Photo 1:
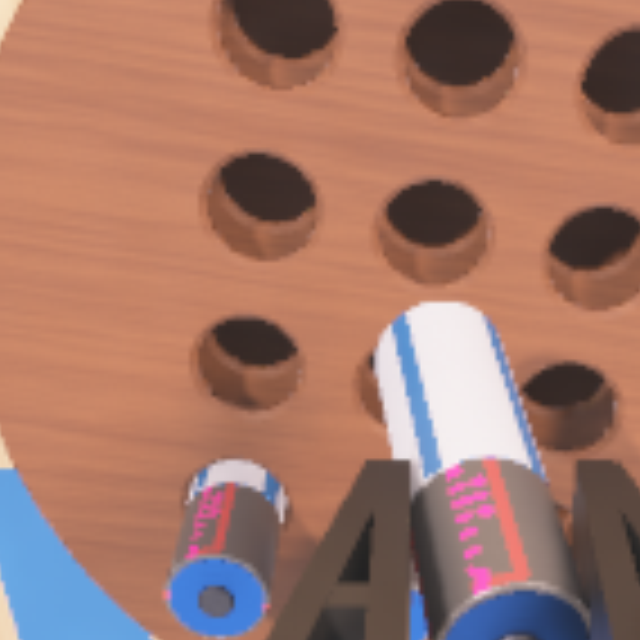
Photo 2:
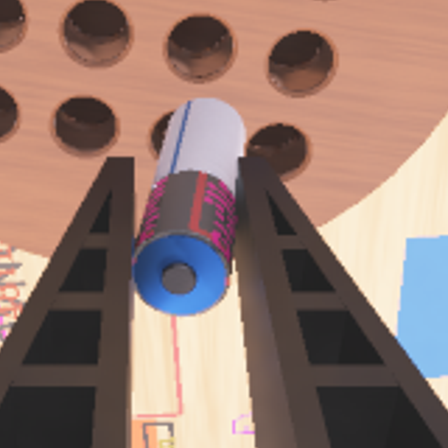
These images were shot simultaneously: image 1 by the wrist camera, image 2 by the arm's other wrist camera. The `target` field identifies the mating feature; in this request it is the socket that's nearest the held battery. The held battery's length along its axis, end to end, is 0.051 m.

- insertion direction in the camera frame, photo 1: [-0.02, -0.58, 0.81]
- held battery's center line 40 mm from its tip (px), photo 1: (496, 578)
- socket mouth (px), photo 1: (433, 237)
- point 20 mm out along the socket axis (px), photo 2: (204, 87)
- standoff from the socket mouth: 38 mm
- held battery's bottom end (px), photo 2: (206, 133)

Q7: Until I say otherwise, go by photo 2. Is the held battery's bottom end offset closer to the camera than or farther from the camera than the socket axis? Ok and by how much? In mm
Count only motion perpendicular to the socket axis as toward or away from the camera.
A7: farther, 1 mm

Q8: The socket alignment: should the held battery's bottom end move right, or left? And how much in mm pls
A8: right, 1 mm

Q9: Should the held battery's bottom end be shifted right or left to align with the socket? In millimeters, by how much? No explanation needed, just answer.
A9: right, 1 mm
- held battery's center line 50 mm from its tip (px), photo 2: (179, 276)

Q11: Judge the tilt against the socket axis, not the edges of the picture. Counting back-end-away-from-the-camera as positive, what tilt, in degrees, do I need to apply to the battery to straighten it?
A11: 6 degrees

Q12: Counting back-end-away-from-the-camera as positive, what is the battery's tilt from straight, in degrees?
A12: -6 degrees
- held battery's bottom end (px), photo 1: (438, 357)
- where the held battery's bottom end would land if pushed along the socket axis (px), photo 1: (438, 232)
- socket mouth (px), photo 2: (200, 48)
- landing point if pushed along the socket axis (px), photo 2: (197, 51)

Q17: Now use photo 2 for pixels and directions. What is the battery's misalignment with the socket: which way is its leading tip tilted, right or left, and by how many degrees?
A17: Right, 7 degrees

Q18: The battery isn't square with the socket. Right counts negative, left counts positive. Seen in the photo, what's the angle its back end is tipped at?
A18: 7°
